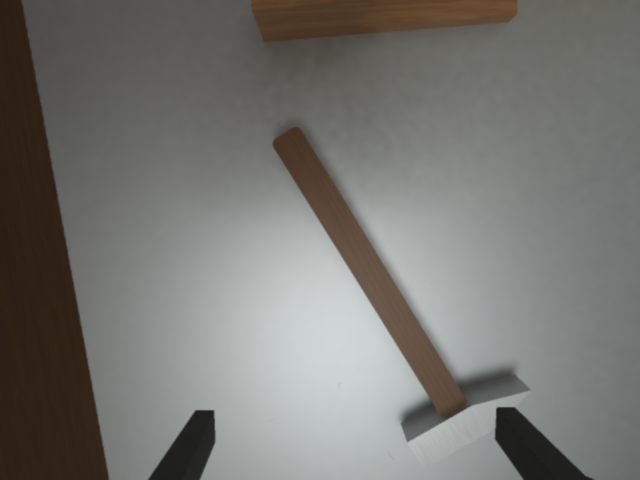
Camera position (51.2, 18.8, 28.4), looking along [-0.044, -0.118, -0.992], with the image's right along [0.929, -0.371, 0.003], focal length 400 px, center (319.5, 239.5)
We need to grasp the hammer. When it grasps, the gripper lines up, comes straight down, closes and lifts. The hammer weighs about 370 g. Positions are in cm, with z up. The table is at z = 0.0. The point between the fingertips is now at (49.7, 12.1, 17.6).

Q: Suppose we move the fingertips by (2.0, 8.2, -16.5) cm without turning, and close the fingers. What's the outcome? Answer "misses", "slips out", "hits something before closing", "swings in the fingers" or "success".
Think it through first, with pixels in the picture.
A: Open fingertips: (256, 165) and (377, 164)
Their height above the table: 1.1 cm
Way in: clear.
The fingers overlap it by 0.7 cm from their tips.
Width at the pads: 2.9 cm
Once gripped, the pads press on it about 30° from head-on.
Weight: about 370 g
Center of mass: (444, 400), 19.7 cm horizontally from the middle of where it's gripped
That's more twist than the pads can resist.
Answer: swings in the fingers
